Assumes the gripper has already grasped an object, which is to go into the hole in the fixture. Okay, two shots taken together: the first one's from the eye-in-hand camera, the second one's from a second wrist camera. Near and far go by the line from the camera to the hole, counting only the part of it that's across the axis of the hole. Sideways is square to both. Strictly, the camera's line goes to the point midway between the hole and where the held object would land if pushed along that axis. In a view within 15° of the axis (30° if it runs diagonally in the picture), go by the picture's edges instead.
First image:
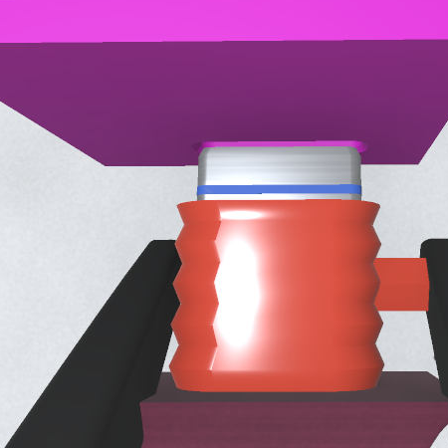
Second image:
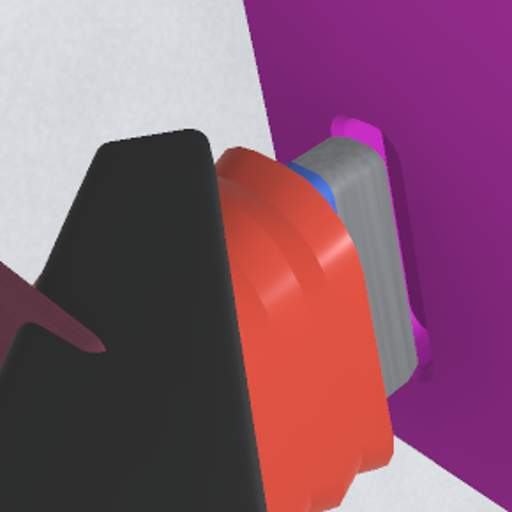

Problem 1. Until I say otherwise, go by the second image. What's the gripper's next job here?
It's lined up and straight, so slide it straight in.
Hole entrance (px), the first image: (280, 147)
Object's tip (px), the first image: (280, 150)
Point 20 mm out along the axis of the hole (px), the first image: (278, 275)
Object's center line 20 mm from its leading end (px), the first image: (278, 279)
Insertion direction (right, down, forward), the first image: [0.00, -0.97, 0.23]
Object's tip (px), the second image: (379, 256)
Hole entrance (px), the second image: (383, 253)
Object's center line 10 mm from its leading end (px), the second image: (296, 315)
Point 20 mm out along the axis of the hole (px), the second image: (210, 378)
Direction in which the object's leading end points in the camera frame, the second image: [0.76, -0.40, 0.51]
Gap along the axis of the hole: 1 mm
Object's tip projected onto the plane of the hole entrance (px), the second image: (383, 253)
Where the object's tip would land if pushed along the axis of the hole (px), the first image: (280, 147)
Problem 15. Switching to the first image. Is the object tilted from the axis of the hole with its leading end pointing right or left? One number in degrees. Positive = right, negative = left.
0
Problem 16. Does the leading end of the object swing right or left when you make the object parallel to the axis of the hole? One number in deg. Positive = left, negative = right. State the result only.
0
